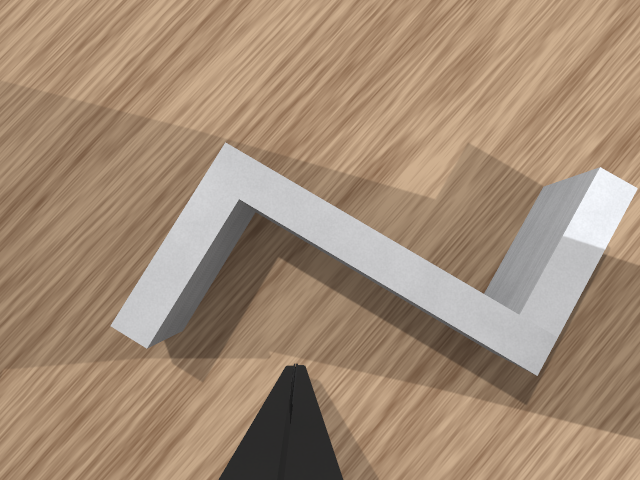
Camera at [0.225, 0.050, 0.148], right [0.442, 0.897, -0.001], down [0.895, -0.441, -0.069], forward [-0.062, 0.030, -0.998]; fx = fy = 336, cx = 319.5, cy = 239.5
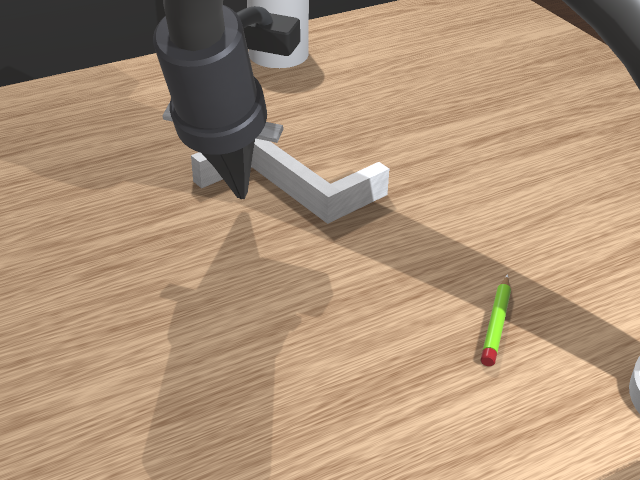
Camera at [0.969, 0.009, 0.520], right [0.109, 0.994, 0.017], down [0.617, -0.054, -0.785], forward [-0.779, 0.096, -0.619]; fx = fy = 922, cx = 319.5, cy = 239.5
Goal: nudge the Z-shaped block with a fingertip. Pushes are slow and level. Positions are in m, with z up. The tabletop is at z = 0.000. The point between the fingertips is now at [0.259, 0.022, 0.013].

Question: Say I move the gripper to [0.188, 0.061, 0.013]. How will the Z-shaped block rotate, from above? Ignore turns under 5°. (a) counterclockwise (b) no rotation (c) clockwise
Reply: c
